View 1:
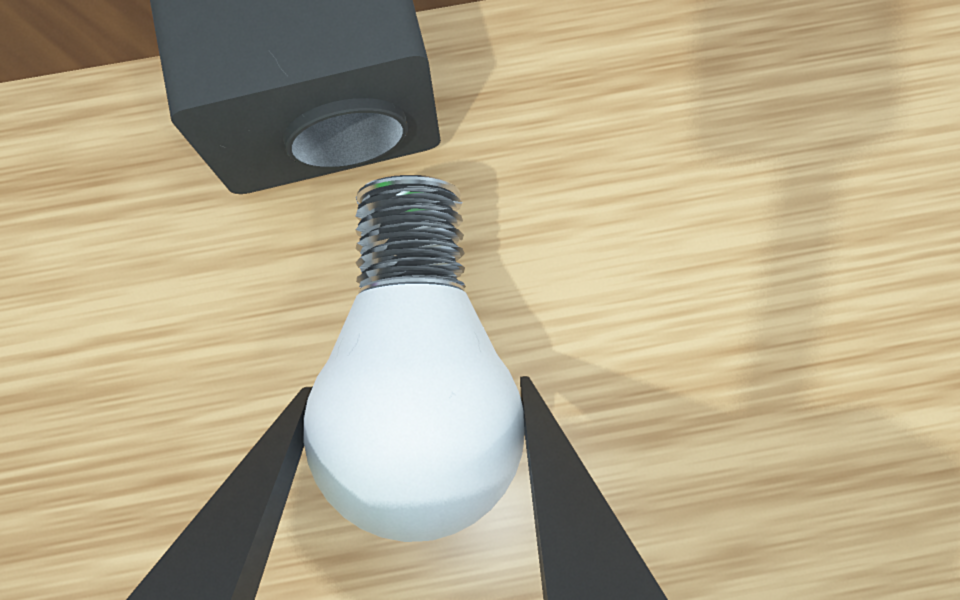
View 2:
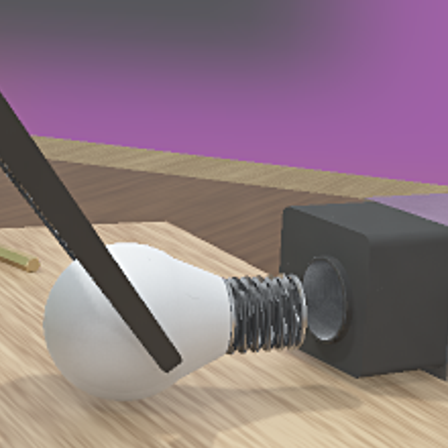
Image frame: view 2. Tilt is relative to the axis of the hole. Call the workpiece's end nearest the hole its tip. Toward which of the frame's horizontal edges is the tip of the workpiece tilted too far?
Toward the bottom edge

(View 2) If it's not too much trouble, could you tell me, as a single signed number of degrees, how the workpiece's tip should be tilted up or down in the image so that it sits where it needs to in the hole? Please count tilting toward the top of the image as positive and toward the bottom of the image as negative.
+2°

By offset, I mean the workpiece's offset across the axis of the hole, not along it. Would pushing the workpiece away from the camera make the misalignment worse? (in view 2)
No

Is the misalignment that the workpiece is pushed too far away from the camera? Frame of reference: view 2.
No

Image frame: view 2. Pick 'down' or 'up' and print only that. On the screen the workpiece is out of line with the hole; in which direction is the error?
down

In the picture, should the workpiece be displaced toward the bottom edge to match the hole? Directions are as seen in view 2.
No

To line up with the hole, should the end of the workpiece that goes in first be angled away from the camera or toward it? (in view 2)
away

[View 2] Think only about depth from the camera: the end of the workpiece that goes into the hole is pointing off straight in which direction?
Toward the camera
